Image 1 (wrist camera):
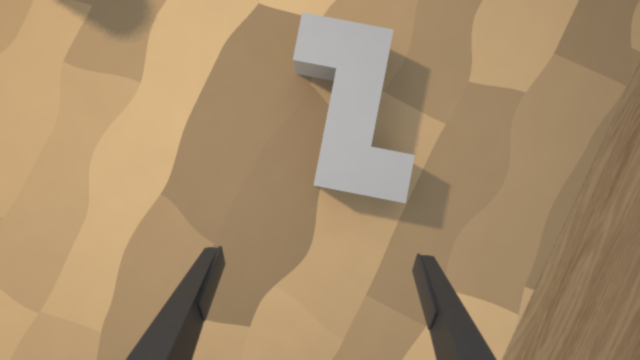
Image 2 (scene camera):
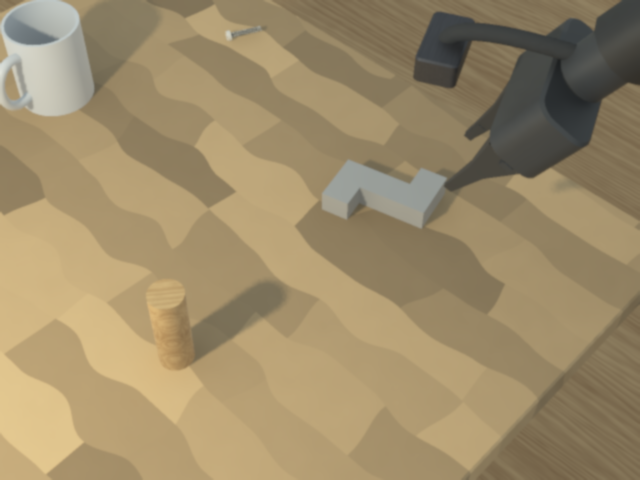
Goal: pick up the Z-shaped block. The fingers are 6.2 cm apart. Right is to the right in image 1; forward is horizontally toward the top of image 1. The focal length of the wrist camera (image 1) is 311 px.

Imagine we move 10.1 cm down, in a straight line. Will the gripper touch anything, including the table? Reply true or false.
true
